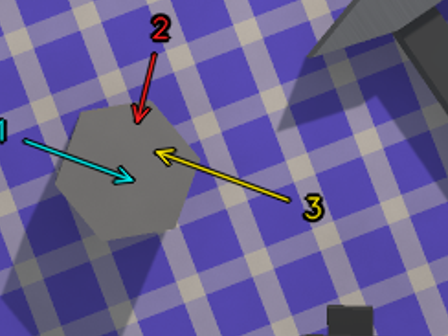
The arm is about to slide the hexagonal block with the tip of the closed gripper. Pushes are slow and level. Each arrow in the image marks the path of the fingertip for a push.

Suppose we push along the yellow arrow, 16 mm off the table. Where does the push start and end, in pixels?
From [288, 200] to [157, 152]

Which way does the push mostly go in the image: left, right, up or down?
left

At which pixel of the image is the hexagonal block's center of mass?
[126, 168]

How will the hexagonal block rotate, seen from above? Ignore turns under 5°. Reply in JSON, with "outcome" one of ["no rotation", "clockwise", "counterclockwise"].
{"outcome": "counterclockwise"}
